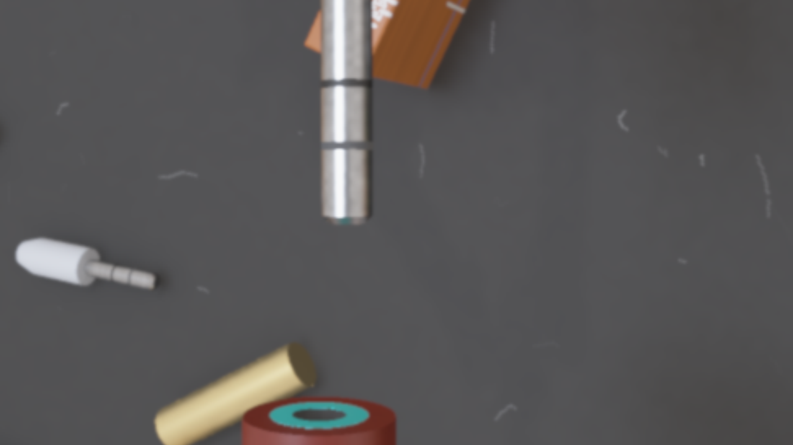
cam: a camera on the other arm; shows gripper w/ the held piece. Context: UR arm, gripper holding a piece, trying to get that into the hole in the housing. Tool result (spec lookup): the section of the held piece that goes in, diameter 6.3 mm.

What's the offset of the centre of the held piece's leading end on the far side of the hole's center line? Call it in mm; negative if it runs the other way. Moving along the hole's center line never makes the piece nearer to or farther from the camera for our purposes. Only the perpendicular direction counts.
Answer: -0.5
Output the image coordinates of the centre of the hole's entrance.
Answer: (319,414)
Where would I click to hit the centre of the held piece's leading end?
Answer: (347,223)
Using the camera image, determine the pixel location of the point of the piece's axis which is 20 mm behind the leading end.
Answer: (346,60)
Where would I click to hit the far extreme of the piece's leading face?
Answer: (347,222)
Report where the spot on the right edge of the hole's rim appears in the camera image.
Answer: (346,414)
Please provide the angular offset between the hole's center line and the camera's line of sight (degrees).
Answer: 76°
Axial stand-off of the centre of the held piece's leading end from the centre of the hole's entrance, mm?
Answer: 23.8 mm
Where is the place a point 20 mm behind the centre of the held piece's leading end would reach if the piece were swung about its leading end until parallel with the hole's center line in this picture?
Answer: (346,60)
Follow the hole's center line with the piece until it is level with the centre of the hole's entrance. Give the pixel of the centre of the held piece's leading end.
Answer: (347,415)
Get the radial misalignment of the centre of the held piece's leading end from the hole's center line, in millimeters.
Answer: 3.6 mm
